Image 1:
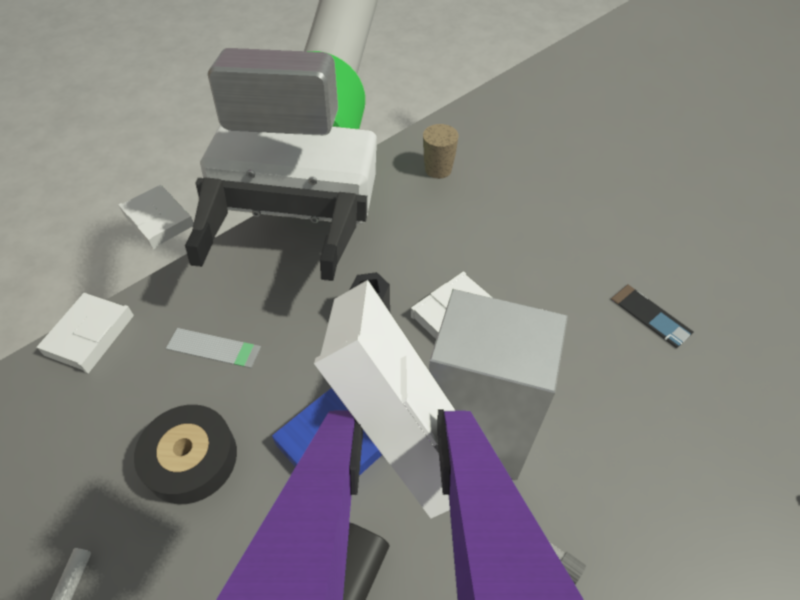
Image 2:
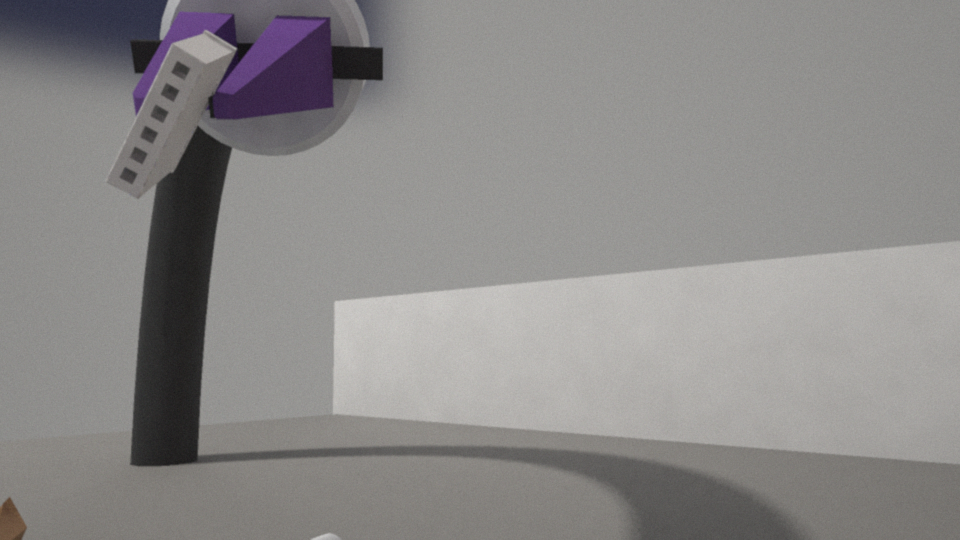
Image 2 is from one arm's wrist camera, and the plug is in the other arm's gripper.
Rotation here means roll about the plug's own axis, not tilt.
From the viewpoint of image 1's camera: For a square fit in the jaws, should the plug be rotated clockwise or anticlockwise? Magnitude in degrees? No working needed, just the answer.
31° clockwise

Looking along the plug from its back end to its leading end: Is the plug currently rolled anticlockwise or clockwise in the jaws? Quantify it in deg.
31° anticlockwise
